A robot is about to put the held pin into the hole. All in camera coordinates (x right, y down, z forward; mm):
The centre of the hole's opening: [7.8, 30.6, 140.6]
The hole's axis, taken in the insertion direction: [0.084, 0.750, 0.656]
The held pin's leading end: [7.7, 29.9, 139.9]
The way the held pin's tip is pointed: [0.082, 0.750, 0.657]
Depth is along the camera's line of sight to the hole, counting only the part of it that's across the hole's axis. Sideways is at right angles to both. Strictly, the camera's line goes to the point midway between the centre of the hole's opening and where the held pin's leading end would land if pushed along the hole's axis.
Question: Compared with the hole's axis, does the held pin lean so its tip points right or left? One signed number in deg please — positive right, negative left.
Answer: 0

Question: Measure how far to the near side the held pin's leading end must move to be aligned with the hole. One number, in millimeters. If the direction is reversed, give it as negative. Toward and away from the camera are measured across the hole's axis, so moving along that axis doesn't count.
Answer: -0.1

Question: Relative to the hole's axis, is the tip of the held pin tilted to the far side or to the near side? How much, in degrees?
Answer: 0°
